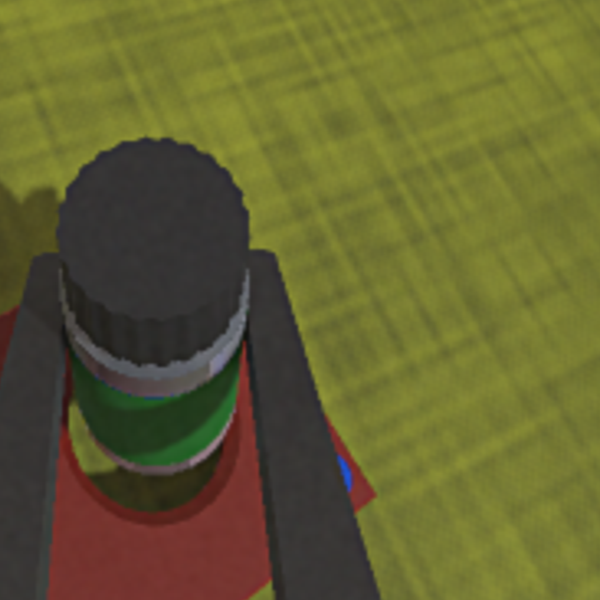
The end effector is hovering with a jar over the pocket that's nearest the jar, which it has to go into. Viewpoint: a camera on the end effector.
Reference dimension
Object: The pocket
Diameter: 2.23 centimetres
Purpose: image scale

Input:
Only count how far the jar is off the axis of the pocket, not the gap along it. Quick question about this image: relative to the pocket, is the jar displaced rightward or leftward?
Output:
It's displaced leftward.
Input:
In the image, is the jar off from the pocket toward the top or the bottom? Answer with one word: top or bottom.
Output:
top
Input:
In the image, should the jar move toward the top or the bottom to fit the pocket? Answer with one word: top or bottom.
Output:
bottom
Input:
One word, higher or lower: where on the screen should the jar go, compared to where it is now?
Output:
lower
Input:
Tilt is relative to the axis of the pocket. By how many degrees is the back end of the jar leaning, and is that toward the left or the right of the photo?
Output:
15.9°, toward the left.
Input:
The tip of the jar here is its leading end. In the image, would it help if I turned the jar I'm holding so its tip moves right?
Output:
No
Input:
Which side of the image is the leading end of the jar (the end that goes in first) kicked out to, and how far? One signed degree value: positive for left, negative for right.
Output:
-15.9°
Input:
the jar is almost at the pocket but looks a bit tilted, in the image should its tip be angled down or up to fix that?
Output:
its tip should be angled up.
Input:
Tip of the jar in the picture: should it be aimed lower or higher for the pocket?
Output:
higher
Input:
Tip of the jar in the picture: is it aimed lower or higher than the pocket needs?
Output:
lower
